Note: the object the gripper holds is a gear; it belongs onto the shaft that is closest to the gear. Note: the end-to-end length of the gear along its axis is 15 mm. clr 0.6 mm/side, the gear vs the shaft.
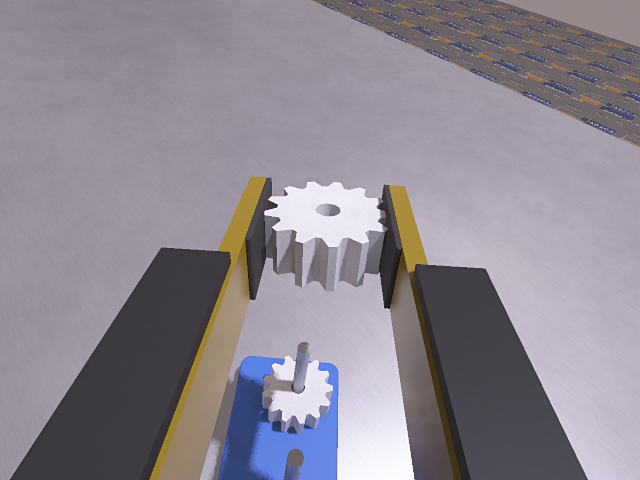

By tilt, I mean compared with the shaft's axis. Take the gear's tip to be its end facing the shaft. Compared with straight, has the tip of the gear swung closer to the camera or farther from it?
closer
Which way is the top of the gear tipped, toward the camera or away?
away
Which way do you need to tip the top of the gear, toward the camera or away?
toward
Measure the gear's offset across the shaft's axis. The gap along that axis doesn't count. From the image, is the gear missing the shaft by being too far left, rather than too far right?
No
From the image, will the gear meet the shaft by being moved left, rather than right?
Yes
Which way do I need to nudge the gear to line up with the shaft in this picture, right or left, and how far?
Left, 2 mm
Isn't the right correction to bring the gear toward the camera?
No
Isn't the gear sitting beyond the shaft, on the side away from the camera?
No
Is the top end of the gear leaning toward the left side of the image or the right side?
Left side
